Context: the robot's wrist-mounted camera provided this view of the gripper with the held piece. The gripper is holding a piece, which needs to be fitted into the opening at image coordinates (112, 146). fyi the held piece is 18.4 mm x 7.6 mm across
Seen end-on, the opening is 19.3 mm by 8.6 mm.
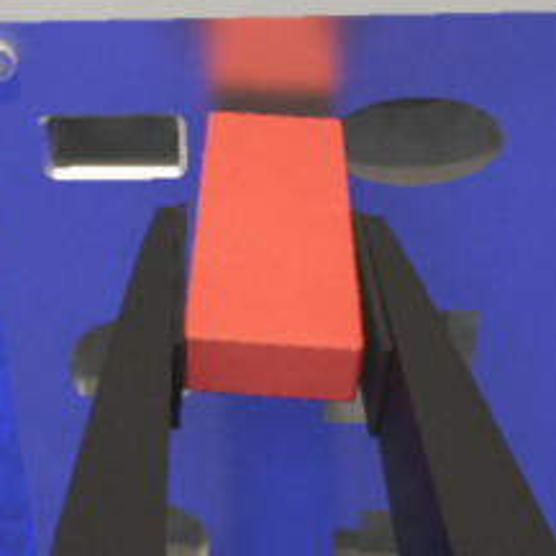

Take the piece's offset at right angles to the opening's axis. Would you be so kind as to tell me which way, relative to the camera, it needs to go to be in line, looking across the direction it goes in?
Away from the camera

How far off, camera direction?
5.9 mm too close to the camera.

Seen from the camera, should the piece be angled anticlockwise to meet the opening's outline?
Yes

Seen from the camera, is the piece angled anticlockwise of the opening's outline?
No

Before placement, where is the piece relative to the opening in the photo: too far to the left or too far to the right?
It's too far to the right.

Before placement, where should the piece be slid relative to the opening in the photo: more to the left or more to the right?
It should be slid more to the left.

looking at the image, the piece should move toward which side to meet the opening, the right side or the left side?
the left side

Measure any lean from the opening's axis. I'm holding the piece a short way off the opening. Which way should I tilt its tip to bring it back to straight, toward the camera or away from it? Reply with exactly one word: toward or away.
toward
